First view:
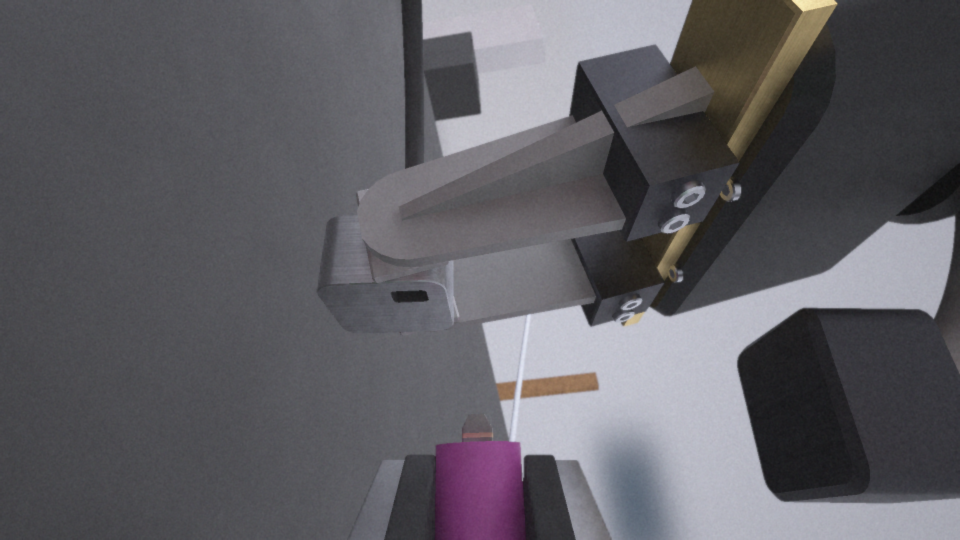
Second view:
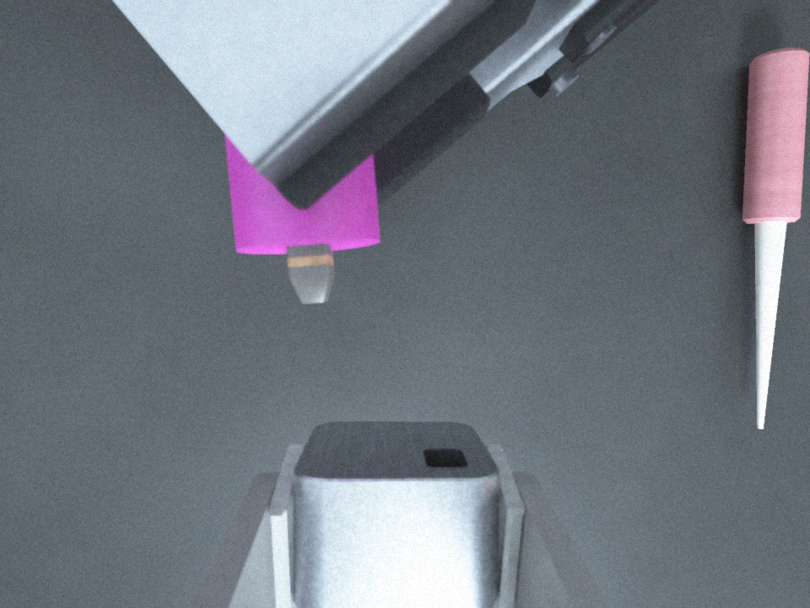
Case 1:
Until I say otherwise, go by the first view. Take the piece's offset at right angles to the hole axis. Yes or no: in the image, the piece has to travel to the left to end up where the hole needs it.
Yes
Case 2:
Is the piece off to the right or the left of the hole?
It's off to the right.
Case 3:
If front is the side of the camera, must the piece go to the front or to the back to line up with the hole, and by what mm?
To the front, 13.8 mm.
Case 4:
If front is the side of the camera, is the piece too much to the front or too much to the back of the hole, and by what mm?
Too much to the back, 13.8 mm.
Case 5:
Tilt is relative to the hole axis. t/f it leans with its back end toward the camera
false
